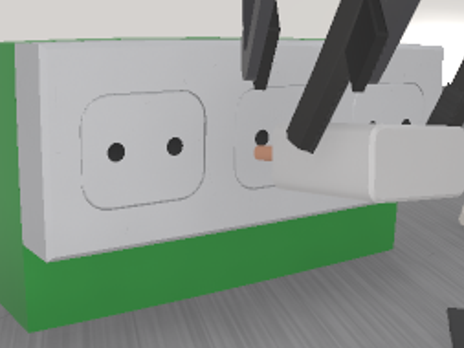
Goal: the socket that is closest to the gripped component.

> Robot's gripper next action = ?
Swing the gripped component's tail end 6° down in the image and 3° away from the camera, pivoting on its leading end. Roll it 4° counterclockwise, as seen from its tail end. Move the gripped component 5 mm up in the image and 9 mm away from the camera. Then push it straight in.
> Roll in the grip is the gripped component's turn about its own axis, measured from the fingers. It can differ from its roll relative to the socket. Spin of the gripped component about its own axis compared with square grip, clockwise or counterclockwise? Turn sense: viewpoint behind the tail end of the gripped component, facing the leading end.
Counterclockwise
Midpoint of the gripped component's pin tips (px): [283, 152]
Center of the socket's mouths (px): [284, 136]
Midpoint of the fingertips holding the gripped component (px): [359, 164]
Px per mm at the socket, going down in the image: 3.1
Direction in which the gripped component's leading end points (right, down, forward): [-0.47, -0.11, 0.88]
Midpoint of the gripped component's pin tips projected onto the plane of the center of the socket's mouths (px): [259, 146]
